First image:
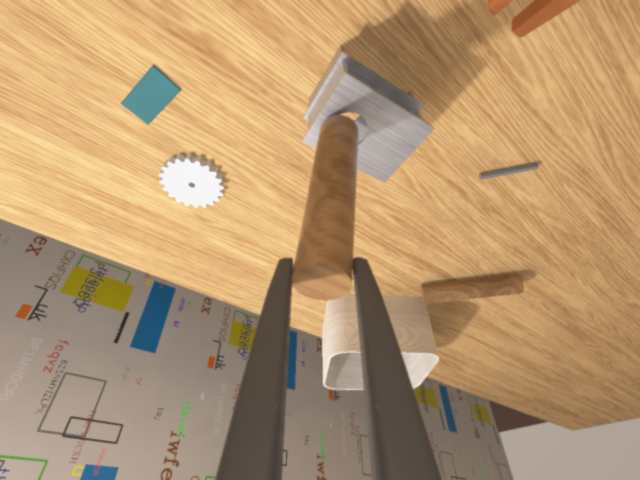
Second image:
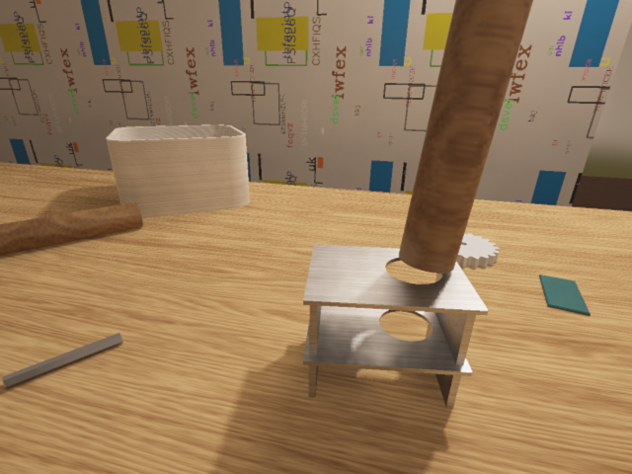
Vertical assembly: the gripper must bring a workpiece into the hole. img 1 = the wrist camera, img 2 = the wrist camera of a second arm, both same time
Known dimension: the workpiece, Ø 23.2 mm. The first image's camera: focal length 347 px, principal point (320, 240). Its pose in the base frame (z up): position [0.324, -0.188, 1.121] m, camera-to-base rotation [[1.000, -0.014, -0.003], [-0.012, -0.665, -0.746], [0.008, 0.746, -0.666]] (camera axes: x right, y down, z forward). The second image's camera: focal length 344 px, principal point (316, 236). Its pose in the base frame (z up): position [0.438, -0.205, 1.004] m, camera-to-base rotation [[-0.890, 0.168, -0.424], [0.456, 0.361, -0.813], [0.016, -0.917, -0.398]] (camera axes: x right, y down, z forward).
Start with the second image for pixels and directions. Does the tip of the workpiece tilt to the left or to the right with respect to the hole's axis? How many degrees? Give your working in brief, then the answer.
Tip at (425, 260)
50 mm back along its center line: (457, 139)
If it were straight, that would be at (445, 139)
The difference has a component of 12.0 px to the right
At about 2.88 px/mm, that's 12.0 / 2.88 = 4.2 mm
Its tail end leans asin(4.2 / 50) = 5° that way, so its tip points to the left
Answer: Left, 5 deg

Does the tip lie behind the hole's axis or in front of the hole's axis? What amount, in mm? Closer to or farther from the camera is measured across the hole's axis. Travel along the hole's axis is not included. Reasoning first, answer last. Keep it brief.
The second image: tip at (425, 260), hole at (413, 269)
The first image: tip at (338, 133), hole at (348, 131)
Let g be the gap along the axis, d the offset away from the second image's camera, and s the offset to the right in the second image
s ≈ 4.3 mm
In the second image it looks 4.6 mm out along the axis: 0.89 g + 0.46 d - 0.01 s = 4.6
In the first image it looks -5.6 mm across the axis (right is positive): -0.82 d - 0.57 s = -5.6
Solving: g = 3.2 mm, d = 3.8 mm
Answer: Behind, 3.8 mm

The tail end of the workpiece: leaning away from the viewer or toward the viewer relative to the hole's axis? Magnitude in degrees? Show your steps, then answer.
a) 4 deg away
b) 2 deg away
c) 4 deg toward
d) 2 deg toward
If it were straight, the workpiece would be seen about 64° from end-on
It's seen about 68° from end-on
Its tail end leans 68 - 64 = 4° away from the viewer, so its tip points toward the viewer
Answer: a
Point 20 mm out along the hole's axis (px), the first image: (350, 150)
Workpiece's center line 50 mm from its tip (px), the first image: (332, 186)
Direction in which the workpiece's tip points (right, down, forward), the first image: [0.10, -0.73, 0.67]
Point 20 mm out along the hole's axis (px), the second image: (420, 225)
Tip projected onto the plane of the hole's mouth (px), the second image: (424, 267)
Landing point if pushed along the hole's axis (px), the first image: (338, 130)

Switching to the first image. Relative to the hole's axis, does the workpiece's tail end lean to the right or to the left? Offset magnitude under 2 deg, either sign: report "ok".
Left

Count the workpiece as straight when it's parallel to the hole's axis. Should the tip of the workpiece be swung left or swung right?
It should be swung left.

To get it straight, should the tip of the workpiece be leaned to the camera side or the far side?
Lean it 2° to the camera side.

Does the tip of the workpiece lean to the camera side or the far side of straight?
It leans to the far side, by 2°.

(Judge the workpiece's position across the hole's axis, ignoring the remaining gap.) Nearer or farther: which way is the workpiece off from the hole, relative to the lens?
Nearer
